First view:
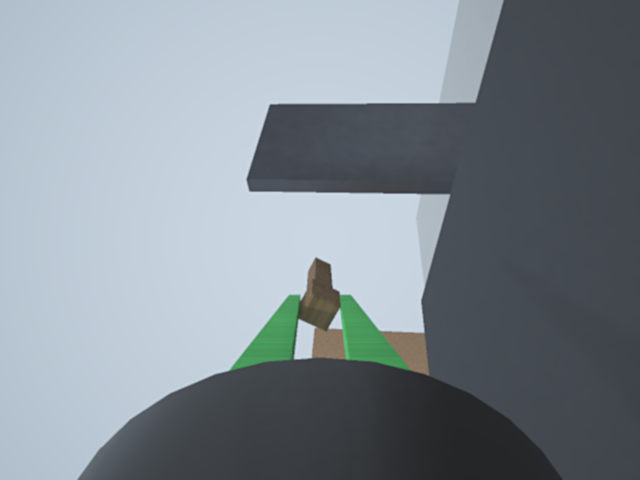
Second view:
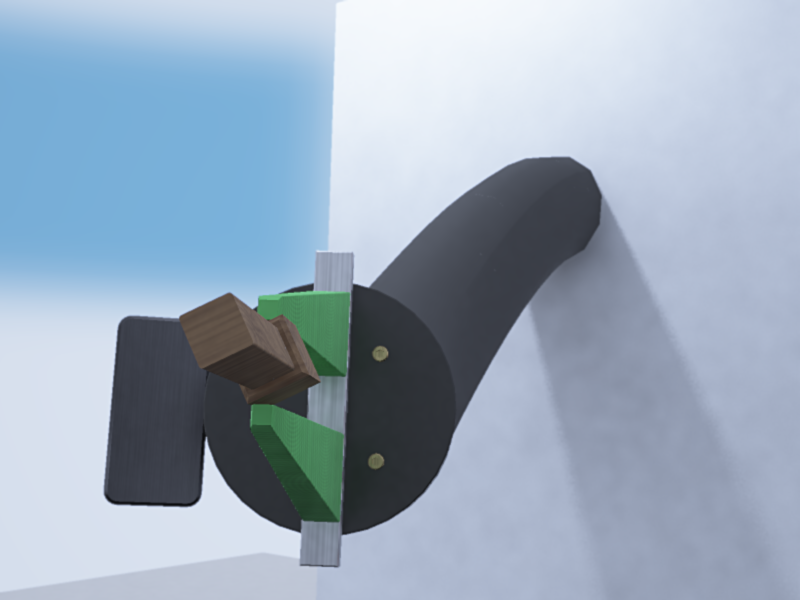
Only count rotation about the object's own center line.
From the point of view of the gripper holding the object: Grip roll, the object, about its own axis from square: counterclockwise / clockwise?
Clockwise
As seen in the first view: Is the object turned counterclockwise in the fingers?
No
